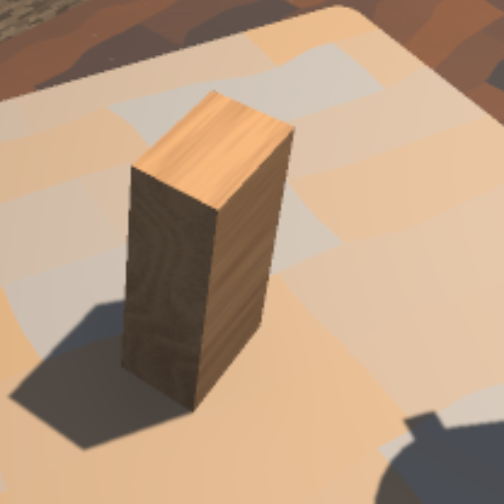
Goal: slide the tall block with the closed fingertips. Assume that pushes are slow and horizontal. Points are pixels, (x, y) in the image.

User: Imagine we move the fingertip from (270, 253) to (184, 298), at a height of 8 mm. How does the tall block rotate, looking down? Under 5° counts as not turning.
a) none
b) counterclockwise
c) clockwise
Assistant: b
